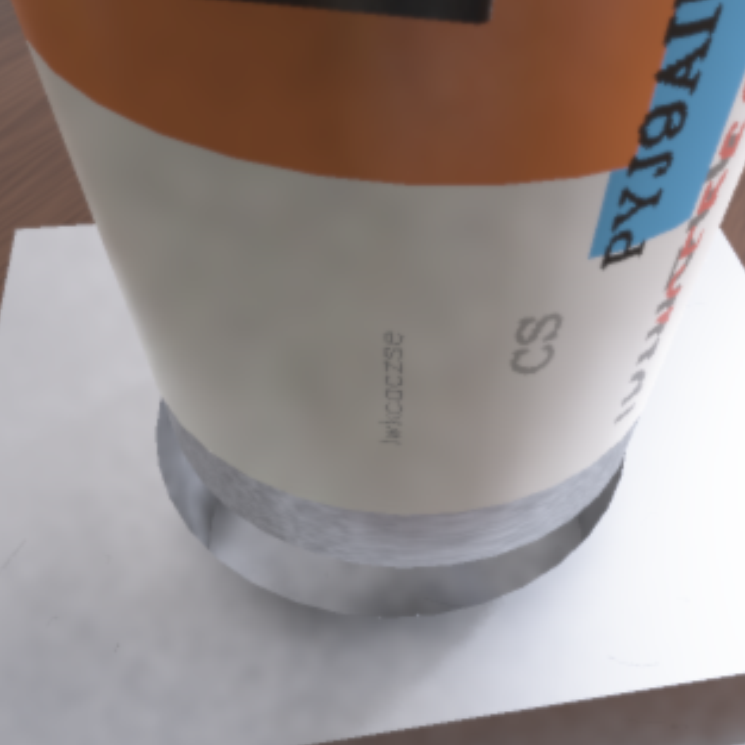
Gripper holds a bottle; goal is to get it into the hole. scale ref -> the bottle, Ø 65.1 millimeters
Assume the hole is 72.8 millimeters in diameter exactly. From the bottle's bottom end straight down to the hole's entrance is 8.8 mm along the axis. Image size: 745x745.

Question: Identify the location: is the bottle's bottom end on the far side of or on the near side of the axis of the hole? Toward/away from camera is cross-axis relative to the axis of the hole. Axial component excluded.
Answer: near side
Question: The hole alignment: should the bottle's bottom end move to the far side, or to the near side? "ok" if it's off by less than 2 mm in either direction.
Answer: far side
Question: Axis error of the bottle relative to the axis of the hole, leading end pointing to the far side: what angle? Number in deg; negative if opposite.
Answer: -2.0
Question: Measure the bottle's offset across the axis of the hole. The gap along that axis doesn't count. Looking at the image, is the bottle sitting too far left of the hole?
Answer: No
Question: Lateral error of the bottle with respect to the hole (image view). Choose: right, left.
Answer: Right
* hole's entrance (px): (396, 407)
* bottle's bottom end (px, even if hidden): (407, 382)
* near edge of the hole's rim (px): (397, 617)
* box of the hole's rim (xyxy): [157, 257, 625, 616]
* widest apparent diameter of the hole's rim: 469 px
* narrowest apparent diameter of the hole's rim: 357 px
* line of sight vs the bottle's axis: 46.1°
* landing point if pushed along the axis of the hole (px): (407, 422)
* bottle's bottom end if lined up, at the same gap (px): (395, 366)
